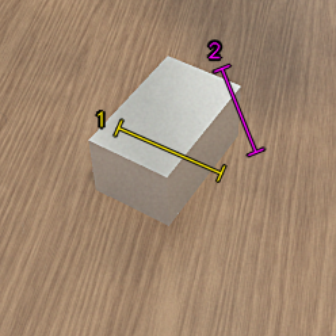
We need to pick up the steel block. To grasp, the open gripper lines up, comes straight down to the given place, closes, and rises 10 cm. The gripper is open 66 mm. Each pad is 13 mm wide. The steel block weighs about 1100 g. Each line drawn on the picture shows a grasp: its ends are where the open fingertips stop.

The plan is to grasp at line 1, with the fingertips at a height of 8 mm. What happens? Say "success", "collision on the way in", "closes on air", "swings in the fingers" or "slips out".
success
